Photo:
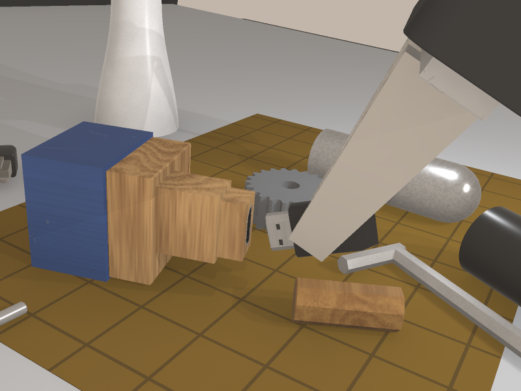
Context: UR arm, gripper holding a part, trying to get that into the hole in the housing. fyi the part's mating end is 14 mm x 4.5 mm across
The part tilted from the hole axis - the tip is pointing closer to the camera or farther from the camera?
farther

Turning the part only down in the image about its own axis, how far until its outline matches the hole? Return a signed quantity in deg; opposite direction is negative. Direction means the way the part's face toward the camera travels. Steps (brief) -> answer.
Across its tip, its midline runs from (265, 215) to (272, 250)
Matched to the hole, that would run from (265, 216) to (272, 250)
So it's rolled about 2° up in the image
Final answer: 2

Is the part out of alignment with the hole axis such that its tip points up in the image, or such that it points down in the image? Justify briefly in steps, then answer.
Tip at (268, 233)
30 mm back along its center line: (350, 224)
If it were straight, that would be at (350, 248)
The difference has a component of 23.8 px up in the image
At about 2.81 px/mm, that's 23.8 / 2.81 = 8.5 mm
Its tail end leans asin(8.5 / 30) = 16° that way, so its tip points down in the image
Final answer: down
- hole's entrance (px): (248, 226)
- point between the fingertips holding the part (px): (310, 238)
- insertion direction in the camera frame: [-0.97, -0.17, 0.17]
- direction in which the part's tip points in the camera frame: [-0.97, 0.12, 0.19]
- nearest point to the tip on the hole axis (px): (270, 230)
